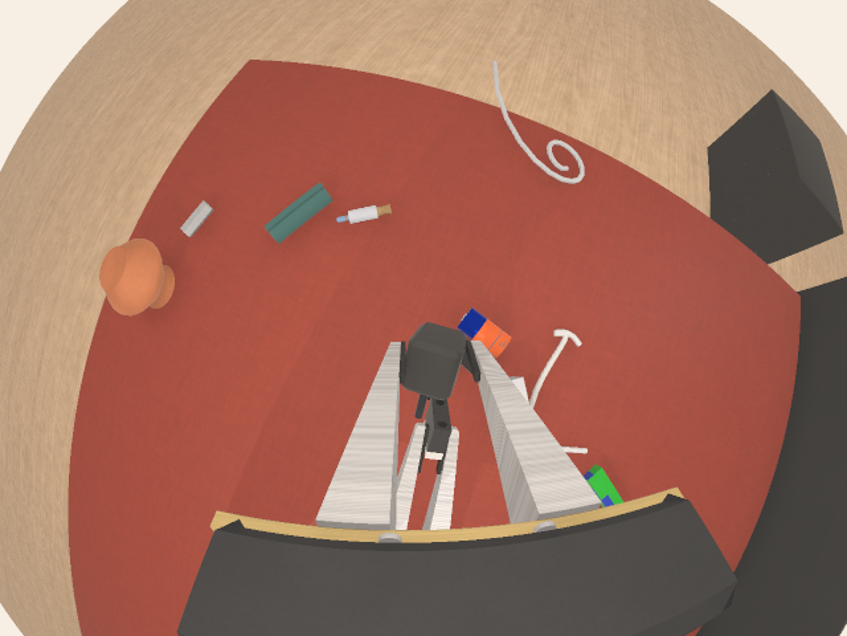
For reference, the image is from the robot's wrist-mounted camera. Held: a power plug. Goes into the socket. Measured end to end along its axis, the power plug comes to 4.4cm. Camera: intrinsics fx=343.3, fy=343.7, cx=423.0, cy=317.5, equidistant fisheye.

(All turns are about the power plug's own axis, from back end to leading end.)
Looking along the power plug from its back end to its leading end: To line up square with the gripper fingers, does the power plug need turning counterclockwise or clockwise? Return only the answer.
Counterclockwise
